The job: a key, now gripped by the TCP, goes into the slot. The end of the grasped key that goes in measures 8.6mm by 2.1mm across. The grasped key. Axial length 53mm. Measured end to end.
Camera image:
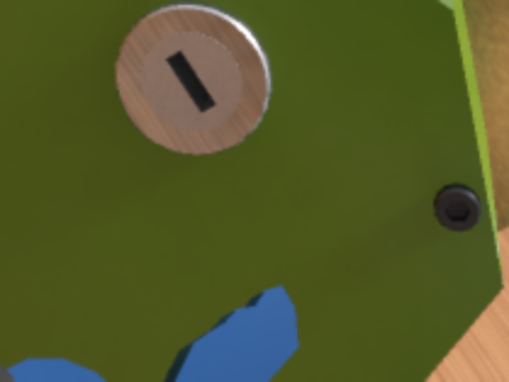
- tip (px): [281, 300]
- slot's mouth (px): [191, 81]
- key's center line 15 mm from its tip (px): [213, 368]
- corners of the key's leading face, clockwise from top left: [267, 292], [281, 285], [294, 307], [280, 314]
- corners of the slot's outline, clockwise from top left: [165, 59], [180, 49], [216, 104], [201, 113]
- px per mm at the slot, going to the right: 7.1

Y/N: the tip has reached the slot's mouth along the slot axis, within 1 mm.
no

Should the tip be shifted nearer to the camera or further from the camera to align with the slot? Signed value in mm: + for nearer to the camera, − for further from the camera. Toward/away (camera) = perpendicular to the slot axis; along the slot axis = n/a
1.8

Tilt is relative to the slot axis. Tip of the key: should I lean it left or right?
Left.

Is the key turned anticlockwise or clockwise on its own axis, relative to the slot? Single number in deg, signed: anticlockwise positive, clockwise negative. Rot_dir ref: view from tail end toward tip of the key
3

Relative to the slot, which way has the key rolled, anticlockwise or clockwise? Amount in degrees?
anticlockwise, 3 degrees
